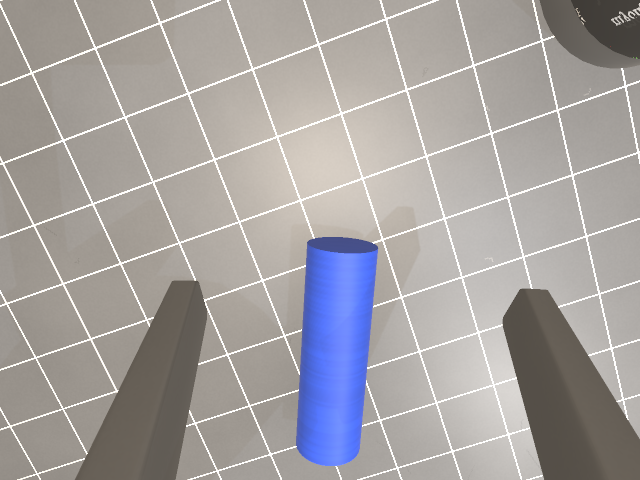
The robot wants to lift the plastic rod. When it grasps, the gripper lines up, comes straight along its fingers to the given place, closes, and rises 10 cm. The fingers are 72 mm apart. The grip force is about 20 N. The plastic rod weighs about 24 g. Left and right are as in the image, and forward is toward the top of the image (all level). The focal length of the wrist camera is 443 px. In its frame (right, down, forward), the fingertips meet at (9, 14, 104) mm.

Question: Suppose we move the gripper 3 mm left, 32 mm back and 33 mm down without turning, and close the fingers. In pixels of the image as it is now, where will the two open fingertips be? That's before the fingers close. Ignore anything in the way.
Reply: (224, 355) and (447, 360)

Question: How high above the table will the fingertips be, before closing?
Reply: 14 mm

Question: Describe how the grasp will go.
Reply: It's held firmly, and lifts cleanly.

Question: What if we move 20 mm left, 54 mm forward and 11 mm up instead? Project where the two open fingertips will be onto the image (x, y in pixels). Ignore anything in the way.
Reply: (62, 38) and (457, 49)

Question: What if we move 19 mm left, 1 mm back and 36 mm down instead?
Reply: (173, 261) and (402, 267)
